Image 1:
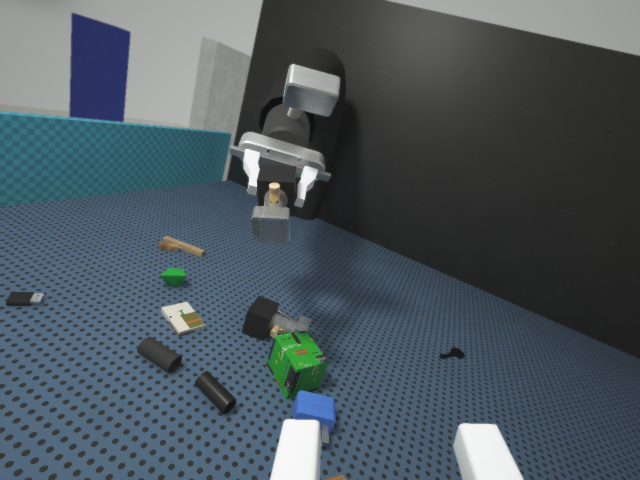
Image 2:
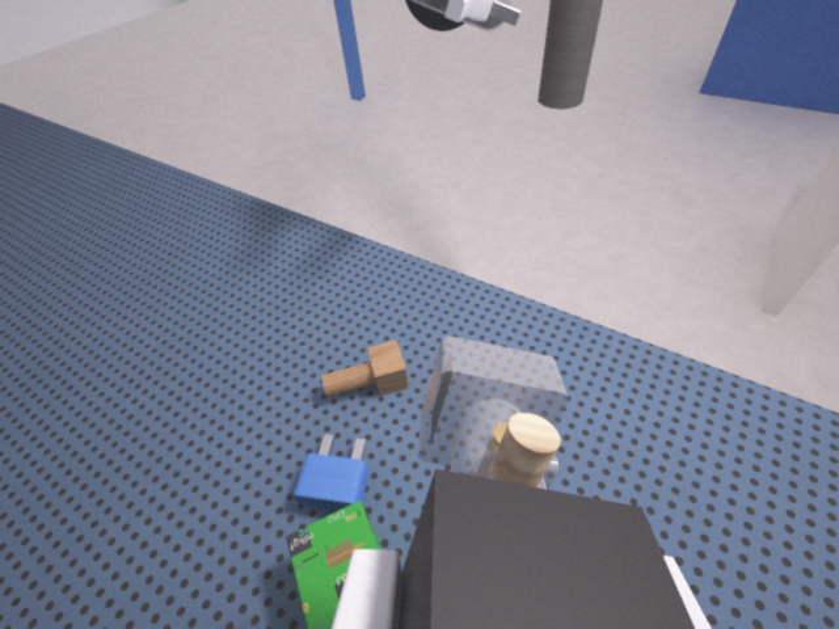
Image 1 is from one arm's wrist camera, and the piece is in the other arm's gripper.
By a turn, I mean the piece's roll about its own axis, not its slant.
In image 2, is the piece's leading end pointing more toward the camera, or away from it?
Away
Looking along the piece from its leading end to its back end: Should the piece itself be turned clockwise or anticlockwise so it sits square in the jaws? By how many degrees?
Clockwise, 14°
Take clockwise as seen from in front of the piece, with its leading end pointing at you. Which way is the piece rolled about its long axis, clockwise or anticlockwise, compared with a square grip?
Anticlockwise
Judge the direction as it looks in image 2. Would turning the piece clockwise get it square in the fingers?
No
